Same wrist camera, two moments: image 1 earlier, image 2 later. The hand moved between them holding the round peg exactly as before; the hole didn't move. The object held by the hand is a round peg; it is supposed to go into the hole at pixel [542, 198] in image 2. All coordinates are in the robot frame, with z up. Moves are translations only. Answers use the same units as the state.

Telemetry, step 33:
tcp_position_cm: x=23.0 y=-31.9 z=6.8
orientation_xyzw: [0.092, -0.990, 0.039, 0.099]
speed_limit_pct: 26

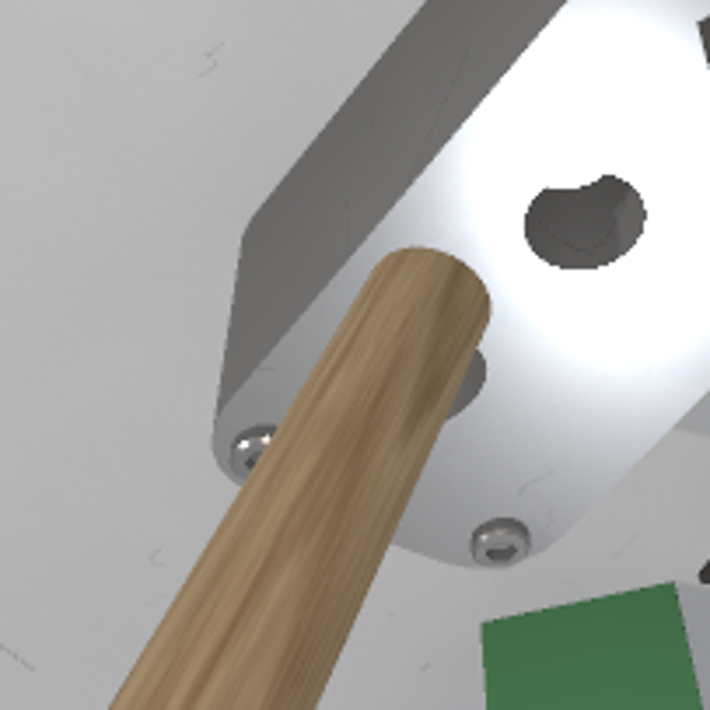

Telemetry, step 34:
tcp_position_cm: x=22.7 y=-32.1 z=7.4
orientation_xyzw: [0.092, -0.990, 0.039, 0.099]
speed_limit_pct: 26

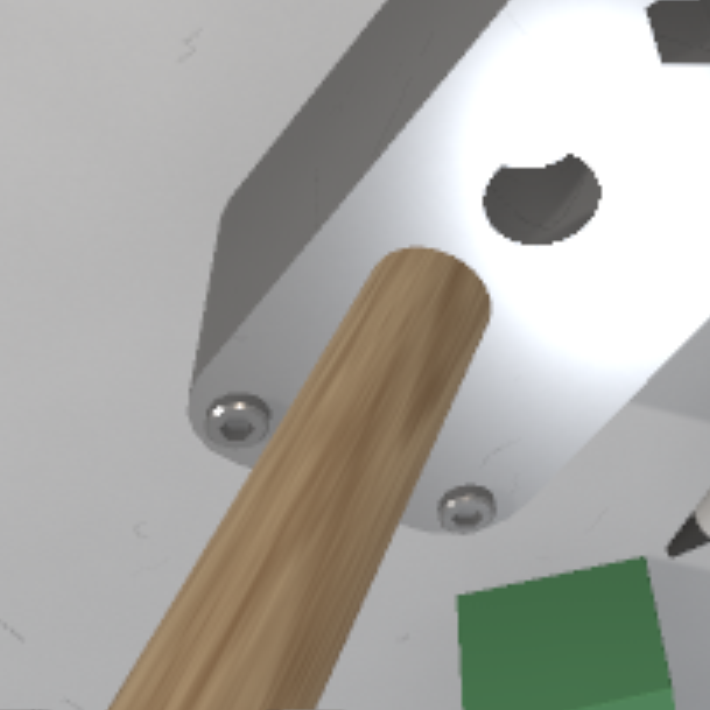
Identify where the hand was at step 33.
x=23.0 y=-31.9 z=6.8
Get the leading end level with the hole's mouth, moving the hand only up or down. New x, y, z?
x=22.7 y=-32.1 z=6.3
